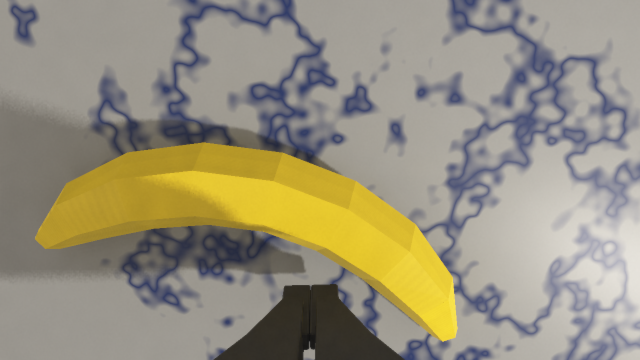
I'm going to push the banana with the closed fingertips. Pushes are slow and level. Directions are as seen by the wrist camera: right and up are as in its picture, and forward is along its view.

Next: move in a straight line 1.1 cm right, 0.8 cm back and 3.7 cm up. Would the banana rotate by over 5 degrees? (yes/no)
yes

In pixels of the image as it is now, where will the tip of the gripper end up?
(342, 194)
